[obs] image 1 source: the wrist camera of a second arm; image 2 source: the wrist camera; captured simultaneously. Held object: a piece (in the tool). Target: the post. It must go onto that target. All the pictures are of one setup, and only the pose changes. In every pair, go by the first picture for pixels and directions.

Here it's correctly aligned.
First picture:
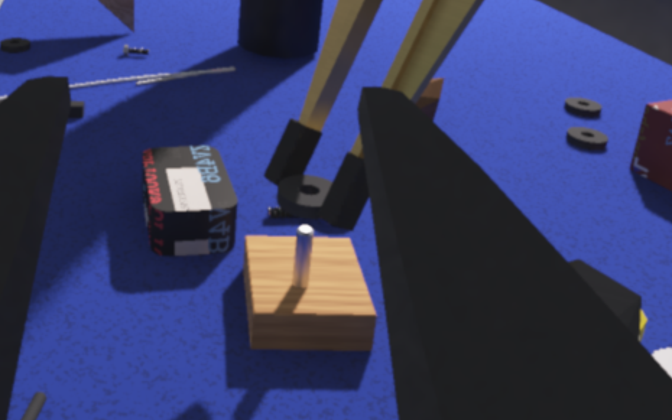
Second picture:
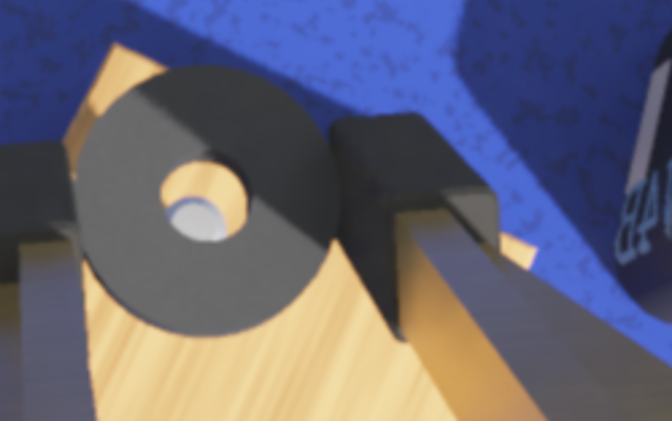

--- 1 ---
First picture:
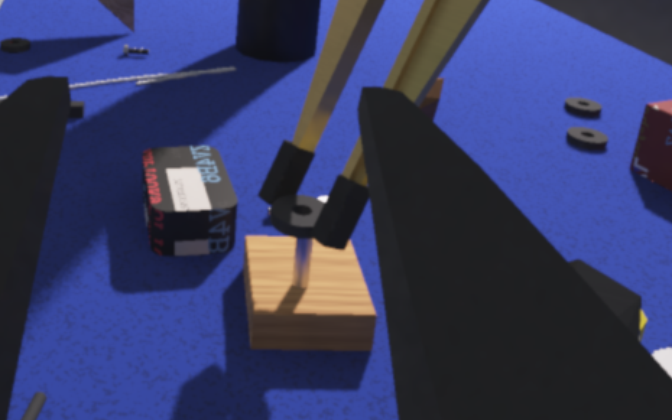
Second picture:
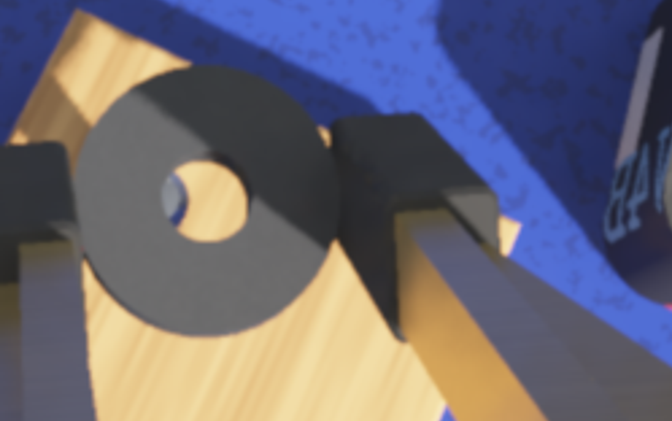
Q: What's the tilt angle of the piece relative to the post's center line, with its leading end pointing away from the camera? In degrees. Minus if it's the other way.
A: 0

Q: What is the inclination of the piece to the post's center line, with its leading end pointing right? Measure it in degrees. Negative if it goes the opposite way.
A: 0

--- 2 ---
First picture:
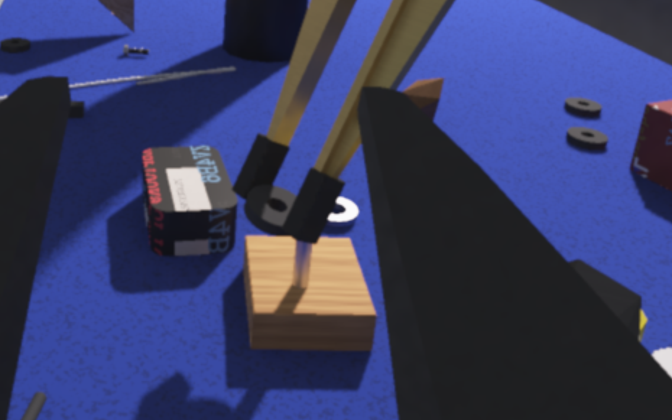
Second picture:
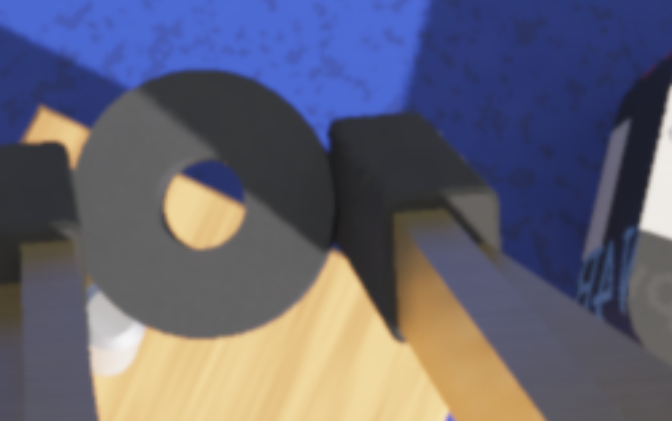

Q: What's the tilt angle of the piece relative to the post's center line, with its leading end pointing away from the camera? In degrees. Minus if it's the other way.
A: 7

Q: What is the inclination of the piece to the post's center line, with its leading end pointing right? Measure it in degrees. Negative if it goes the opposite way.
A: -13

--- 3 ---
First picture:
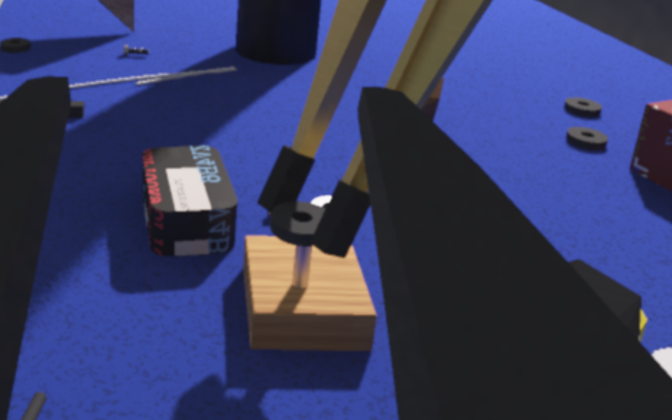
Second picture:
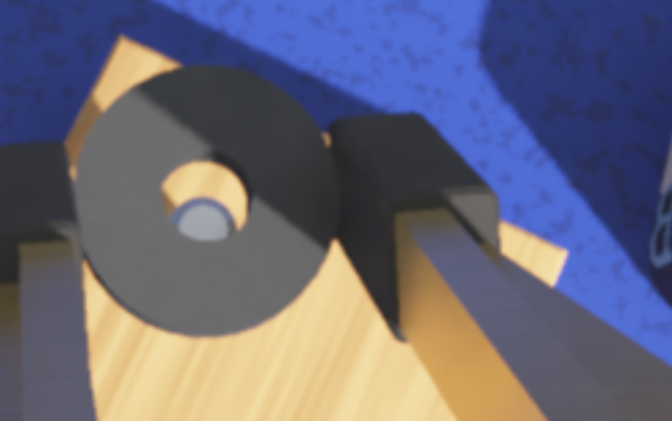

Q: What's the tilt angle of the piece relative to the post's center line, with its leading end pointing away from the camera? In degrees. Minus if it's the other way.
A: -1

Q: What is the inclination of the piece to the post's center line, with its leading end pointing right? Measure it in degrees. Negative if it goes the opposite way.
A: 0

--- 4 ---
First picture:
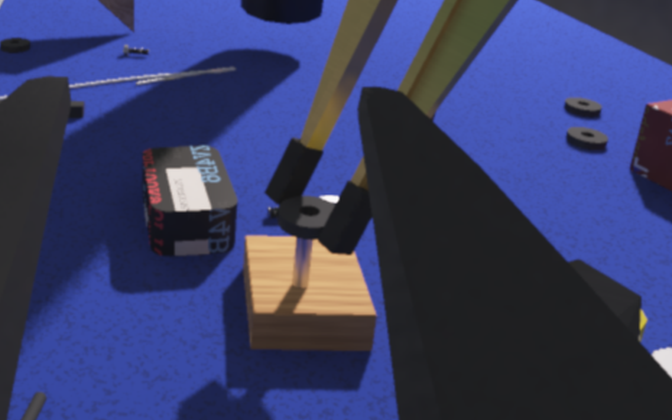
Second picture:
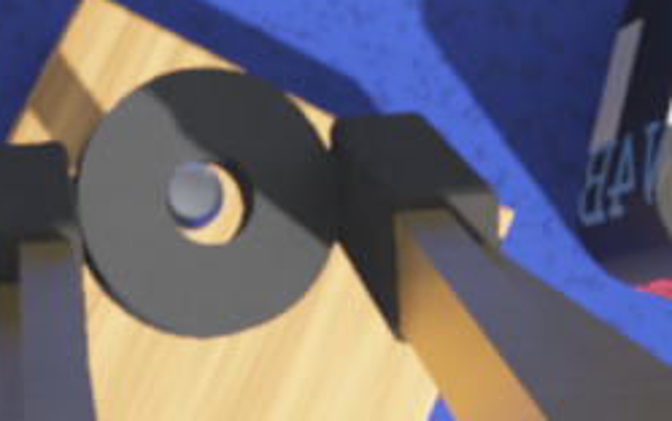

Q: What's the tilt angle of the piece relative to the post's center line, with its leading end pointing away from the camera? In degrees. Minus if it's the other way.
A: -1

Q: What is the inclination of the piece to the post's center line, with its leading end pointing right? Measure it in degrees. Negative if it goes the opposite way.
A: 2
